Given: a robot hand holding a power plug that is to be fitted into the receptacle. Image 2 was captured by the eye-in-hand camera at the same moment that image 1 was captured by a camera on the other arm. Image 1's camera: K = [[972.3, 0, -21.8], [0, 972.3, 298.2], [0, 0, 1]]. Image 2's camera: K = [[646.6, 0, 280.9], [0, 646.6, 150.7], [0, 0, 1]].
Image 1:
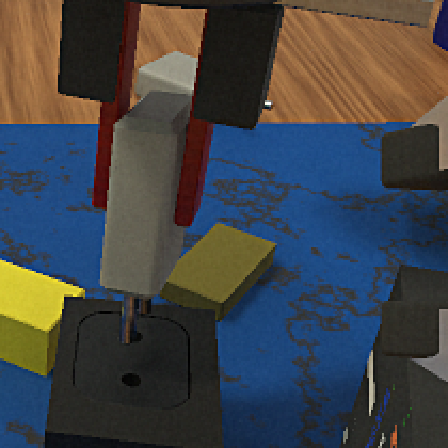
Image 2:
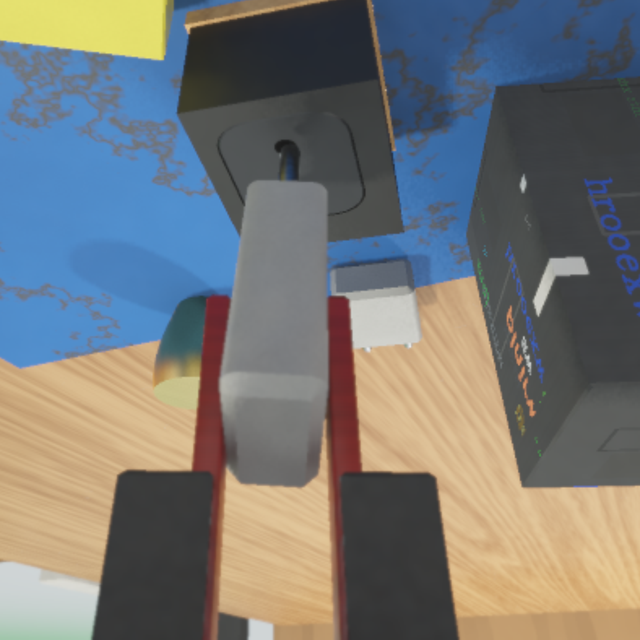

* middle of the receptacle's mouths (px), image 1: [132, 357]
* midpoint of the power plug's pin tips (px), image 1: [135, 326]
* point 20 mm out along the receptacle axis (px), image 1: [139, 301]
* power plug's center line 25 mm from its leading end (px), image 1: [144, 244]
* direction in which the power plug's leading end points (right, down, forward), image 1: [-0.03, 0.89, 0.45]
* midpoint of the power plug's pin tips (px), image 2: [289, 181]
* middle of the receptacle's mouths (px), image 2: [294, 172]
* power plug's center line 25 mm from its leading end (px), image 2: [284, 262]
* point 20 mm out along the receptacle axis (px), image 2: [295, 239]
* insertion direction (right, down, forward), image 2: [0.00, -0.75, 0.66]
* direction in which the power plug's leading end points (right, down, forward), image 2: [0.05, -0.62, 0.78]
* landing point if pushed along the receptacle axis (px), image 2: [289, 158]
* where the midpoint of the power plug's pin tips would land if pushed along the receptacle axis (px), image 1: [132, 345]
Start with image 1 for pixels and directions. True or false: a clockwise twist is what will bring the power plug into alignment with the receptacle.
False
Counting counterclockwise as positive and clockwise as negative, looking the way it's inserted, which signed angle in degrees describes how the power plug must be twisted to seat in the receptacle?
14°
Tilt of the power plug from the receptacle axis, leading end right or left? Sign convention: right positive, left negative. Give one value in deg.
1
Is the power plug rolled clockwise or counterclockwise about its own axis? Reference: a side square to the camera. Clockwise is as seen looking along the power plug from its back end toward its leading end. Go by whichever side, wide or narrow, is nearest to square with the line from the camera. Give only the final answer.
clockwise
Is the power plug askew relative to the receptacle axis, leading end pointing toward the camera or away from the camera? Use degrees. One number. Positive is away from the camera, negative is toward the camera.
-10
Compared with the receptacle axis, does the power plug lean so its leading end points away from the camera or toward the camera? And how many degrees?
toward, 10°
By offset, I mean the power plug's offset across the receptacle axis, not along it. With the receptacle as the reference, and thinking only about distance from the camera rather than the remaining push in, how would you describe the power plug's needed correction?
Closer to the camera
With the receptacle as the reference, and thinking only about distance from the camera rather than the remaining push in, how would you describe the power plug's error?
Further from the camera than the target
